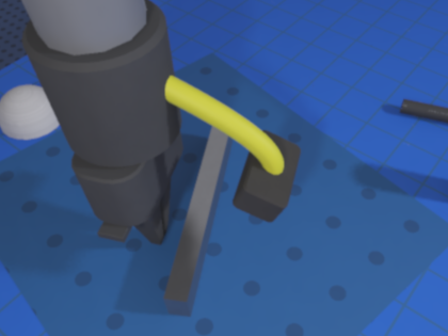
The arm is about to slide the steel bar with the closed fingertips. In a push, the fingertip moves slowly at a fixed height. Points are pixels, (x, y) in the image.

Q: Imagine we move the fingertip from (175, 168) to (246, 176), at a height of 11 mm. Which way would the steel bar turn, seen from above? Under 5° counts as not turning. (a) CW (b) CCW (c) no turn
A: a

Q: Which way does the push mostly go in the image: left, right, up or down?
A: right
